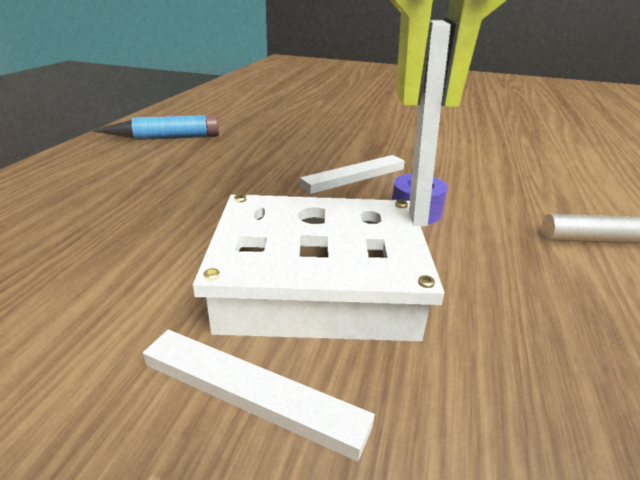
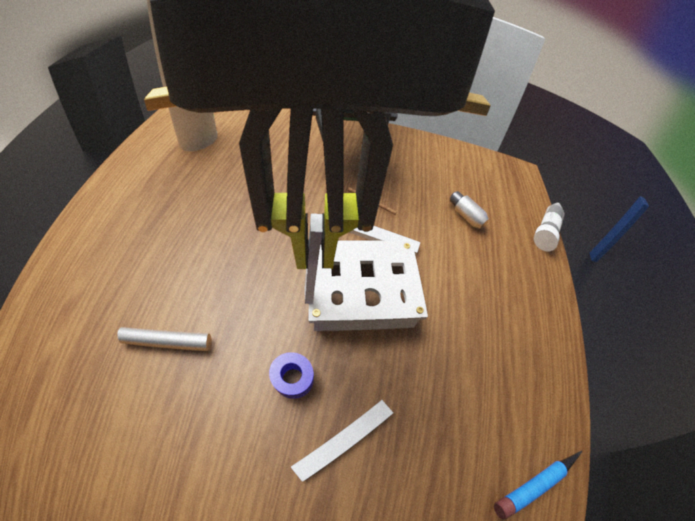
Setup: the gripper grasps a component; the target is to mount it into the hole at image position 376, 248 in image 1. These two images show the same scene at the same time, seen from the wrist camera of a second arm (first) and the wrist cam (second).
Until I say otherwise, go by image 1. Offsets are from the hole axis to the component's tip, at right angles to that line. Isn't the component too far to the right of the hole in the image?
Yes
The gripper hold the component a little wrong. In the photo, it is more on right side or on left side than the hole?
Right side
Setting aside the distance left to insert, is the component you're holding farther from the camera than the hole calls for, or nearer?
Farther
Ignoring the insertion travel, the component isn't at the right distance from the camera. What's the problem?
It's too far from the camera.
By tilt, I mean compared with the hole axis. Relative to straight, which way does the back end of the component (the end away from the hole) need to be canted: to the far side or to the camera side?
Far side
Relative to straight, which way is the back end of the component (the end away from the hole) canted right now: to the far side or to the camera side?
Camera side
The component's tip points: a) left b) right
b
